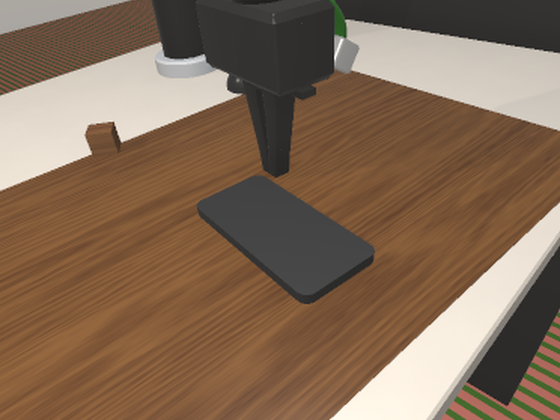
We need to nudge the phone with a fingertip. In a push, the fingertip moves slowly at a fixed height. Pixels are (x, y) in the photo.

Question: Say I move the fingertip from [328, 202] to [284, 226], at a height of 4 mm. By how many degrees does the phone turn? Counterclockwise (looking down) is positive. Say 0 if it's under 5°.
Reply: 0

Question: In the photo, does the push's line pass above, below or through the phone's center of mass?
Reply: Through it

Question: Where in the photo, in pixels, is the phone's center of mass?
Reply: [278, 229]

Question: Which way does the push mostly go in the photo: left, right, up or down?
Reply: left
